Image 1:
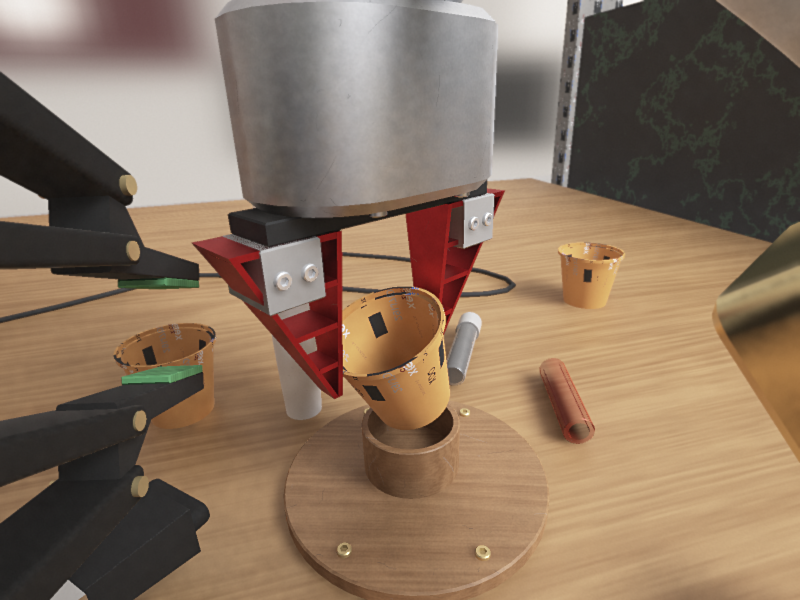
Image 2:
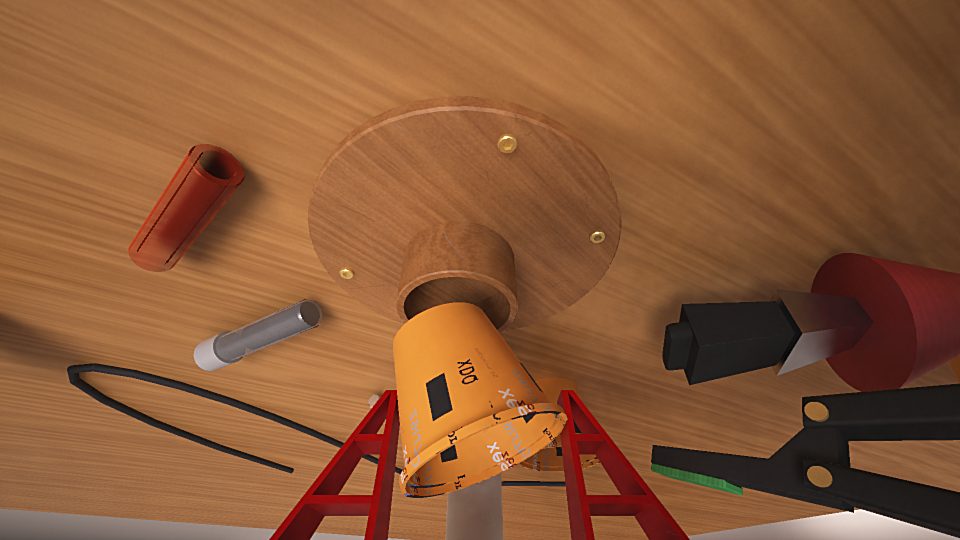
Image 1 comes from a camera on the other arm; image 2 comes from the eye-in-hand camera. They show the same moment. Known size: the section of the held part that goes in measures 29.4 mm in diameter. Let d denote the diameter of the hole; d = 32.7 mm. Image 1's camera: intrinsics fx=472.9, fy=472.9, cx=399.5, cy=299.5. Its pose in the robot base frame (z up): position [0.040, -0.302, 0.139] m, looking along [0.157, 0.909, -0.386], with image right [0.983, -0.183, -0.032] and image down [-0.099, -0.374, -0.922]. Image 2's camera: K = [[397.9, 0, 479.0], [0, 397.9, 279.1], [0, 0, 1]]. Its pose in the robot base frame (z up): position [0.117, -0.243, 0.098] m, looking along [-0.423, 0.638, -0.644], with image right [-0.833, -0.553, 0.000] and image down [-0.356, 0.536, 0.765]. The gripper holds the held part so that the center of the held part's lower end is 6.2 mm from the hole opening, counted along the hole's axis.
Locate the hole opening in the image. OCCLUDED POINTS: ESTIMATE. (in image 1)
(410, 420)
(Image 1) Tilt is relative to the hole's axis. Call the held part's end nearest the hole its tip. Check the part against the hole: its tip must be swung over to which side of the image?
Left
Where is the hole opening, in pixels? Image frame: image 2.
(457, 311)
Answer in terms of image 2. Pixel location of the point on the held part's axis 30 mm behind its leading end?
(476, 426)
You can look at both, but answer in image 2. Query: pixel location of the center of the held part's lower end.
(440, 334)
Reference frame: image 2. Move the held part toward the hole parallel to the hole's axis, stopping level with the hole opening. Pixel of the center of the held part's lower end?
(442, 317)
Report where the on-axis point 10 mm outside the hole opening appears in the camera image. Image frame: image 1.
(409, 398)
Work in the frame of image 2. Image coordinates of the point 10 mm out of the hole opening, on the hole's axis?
(456, 339)
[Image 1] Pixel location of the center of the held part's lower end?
(413, 397)
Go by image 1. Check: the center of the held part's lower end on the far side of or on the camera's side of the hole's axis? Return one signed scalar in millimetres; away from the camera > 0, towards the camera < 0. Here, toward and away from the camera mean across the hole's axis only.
5.8
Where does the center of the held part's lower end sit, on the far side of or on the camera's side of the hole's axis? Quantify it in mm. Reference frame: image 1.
far side, 5.8 mm
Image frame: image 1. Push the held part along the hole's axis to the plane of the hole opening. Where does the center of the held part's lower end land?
(413, 411)
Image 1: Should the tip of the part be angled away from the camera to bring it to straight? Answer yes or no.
no
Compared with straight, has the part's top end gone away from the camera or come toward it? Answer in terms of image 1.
Toward
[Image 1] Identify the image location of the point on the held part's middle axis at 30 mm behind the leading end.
(388, 343)
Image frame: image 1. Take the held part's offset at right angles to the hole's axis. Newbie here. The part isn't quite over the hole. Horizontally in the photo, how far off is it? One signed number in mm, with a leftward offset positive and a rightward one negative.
-1.2 mm
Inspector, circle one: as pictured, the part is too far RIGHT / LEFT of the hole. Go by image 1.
Right
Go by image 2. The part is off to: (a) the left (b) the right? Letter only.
a
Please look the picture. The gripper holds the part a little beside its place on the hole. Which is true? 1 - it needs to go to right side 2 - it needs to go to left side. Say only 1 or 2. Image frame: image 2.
1
